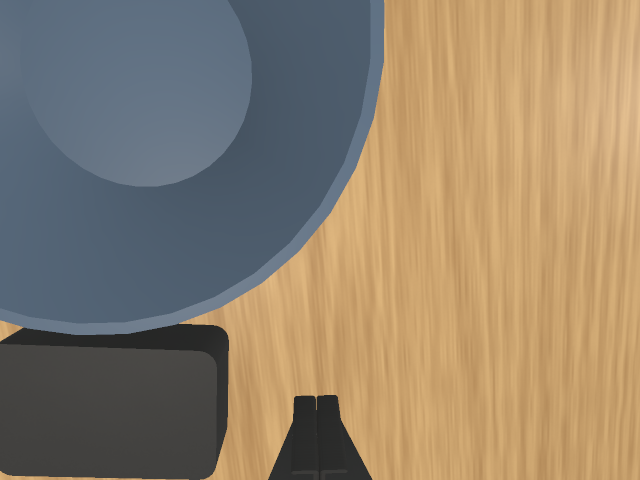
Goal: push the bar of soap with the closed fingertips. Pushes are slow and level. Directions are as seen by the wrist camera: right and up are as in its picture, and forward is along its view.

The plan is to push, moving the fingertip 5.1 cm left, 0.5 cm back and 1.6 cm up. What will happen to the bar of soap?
It slides, and turns counterclockwise by about 15° (seen from above).

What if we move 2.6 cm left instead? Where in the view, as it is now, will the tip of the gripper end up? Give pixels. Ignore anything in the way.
(248, 408)
